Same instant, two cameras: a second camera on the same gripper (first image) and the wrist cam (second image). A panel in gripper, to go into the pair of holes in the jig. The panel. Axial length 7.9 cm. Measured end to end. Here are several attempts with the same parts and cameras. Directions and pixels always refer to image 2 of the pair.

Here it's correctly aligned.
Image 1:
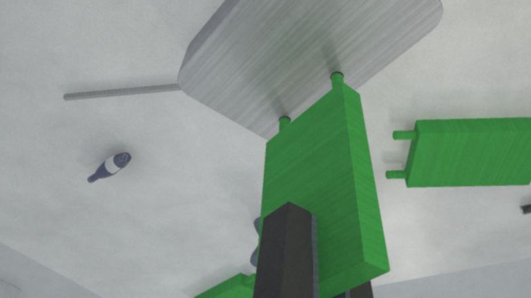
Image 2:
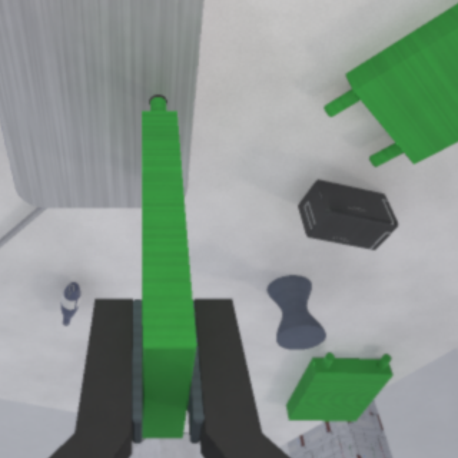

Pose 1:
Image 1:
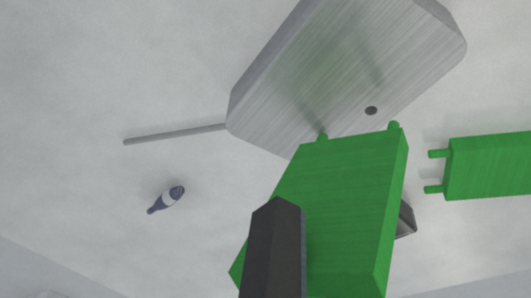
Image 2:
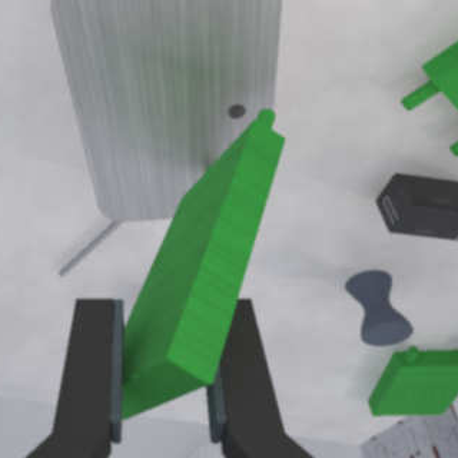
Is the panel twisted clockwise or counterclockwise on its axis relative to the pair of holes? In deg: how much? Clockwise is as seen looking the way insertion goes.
Clockwise, 30°
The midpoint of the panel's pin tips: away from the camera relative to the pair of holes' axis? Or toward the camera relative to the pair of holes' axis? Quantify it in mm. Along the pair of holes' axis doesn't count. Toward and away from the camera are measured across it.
Toward, 6 mm
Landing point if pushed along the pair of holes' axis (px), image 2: [236, 135]
